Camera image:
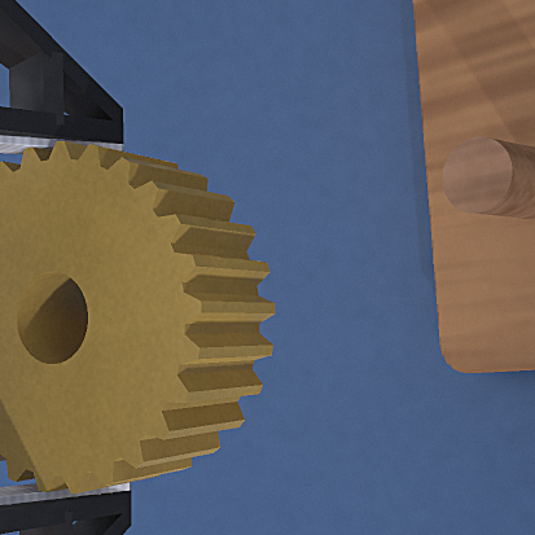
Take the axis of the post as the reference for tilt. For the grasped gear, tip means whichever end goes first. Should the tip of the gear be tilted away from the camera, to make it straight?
No

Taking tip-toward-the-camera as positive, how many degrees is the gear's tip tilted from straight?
-12 degrees

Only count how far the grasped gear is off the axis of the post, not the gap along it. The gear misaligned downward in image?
Yes

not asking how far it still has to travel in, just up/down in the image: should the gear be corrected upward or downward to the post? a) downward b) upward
b

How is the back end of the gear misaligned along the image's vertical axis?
Tilted up

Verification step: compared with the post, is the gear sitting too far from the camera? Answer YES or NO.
YES
